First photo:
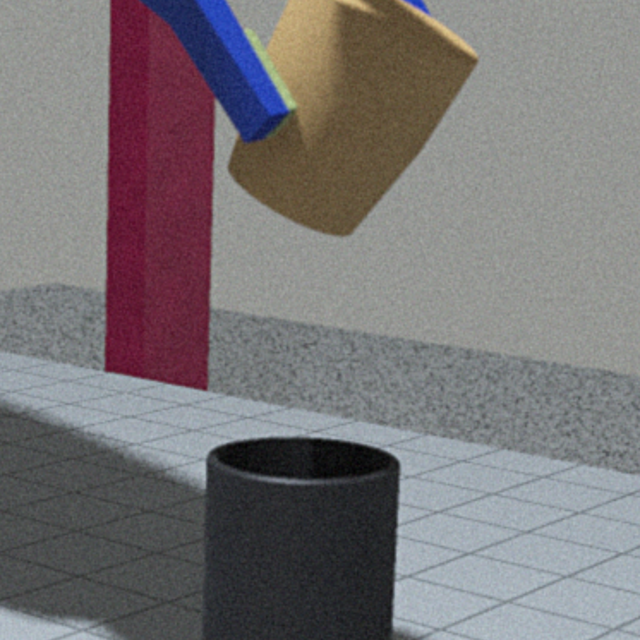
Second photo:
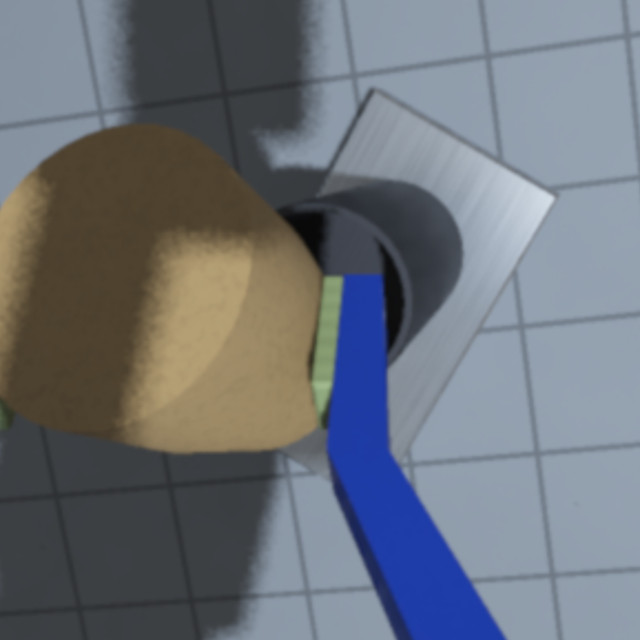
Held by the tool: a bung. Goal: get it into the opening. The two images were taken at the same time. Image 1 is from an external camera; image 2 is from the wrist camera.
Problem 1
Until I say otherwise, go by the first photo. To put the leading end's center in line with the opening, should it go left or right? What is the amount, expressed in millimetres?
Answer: right, 4.2 mm
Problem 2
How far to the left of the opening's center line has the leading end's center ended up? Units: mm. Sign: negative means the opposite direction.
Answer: +4.2
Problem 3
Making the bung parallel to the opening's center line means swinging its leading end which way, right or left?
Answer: right
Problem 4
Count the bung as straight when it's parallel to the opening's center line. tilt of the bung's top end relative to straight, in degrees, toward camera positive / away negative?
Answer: +12°
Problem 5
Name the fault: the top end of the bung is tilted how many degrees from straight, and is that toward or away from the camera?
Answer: 12 degrees toward the camera
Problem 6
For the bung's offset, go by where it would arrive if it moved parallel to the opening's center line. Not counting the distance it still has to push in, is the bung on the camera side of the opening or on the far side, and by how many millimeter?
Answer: On the camera side, 4.8 mm.
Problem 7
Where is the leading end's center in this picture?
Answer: (290, 197)
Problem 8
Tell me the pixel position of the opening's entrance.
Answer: (303, 457)
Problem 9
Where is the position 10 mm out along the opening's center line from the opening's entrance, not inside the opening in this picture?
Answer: (305, 408)
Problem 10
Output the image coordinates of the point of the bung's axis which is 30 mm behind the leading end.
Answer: (367, 57)
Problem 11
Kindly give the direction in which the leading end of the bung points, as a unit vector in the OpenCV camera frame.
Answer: [-0.45, 0.81, 0.39]
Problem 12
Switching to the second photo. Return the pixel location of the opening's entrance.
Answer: (316, 300)
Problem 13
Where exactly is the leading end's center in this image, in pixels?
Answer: (267, 357)
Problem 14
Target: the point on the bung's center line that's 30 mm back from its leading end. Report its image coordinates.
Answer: (151, 296)
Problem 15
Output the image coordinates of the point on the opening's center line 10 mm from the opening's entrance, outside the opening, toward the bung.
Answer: (302, 309)
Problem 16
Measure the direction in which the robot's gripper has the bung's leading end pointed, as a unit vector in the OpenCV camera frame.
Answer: [0.29, 0.27, 0.92]
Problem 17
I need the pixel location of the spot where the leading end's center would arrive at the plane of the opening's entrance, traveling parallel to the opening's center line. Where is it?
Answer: (349, 299)
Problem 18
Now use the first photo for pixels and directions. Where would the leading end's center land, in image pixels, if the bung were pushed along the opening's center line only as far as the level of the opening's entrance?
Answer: (281, 462)
